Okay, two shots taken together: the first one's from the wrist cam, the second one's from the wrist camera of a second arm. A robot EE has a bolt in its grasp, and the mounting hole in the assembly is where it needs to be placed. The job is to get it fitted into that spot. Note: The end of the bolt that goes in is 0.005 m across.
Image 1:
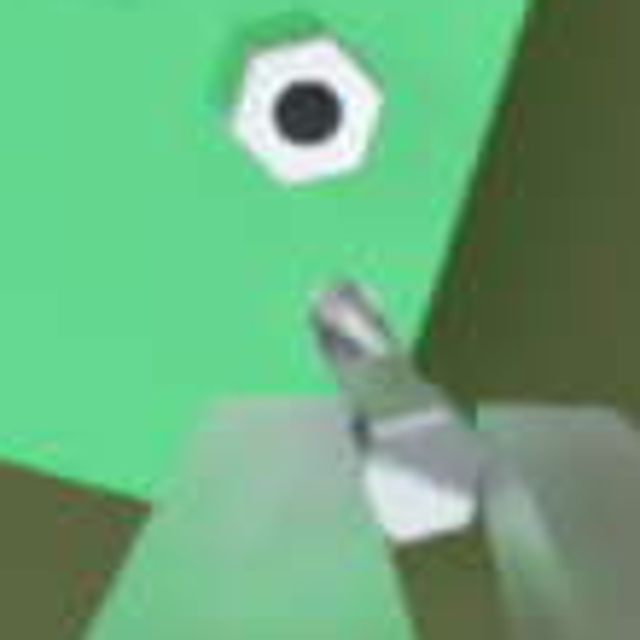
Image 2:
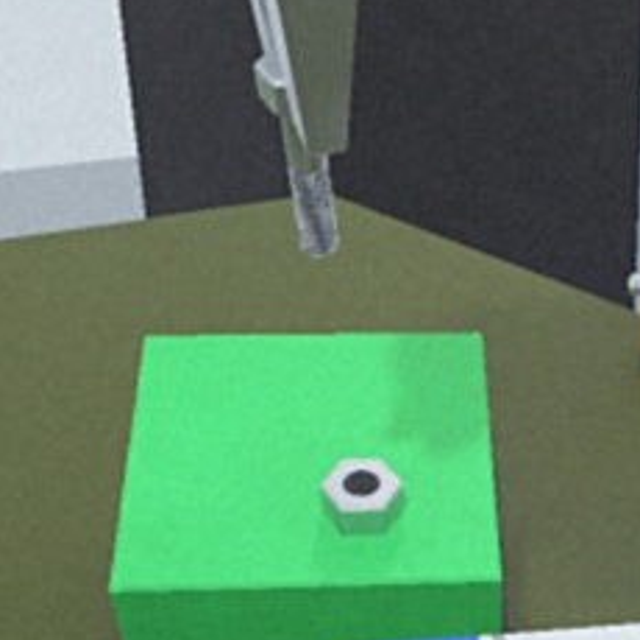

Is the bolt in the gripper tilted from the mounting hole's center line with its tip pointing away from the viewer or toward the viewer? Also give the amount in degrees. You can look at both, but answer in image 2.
7° away
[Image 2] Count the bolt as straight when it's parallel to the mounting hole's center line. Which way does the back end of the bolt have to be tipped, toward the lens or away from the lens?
Away from the lens
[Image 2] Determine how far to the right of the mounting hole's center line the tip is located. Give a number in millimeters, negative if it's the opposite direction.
-3.1
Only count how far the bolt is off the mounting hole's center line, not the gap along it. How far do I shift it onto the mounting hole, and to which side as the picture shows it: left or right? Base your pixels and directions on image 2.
3.1 mm to the right
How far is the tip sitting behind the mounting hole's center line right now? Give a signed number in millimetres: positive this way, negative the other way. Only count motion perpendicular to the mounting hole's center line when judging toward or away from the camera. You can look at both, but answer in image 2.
-0.6
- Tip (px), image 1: [343, 312]
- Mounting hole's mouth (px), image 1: [307, 113]
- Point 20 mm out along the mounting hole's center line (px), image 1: [323, 176]
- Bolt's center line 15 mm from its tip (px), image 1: [384, 399]
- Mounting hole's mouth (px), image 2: [361, 483]
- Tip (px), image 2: [319, 244]
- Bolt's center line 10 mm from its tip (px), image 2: [310, 182]
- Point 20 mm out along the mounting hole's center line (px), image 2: [353, 381]
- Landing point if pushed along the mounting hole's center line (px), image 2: [341, 487]
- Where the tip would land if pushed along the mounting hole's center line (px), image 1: [305, 151]
